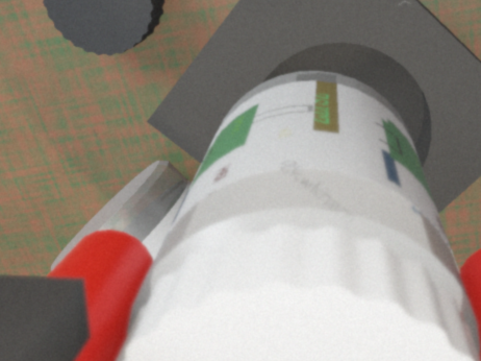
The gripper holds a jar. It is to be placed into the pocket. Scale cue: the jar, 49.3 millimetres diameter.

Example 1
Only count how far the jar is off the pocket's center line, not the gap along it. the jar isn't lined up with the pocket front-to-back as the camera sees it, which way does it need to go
back, away from the camera
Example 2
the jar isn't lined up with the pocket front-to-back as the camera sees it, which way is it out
forward, toward the camera
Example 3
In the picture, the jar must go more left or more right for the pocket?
More right
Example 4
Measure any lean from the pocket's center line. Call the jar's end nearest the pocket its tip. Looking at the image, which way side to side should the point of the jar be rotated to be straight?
Right
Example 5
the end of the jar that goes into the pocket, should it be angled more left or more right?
right
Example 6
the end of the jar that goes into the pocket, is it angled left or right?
left
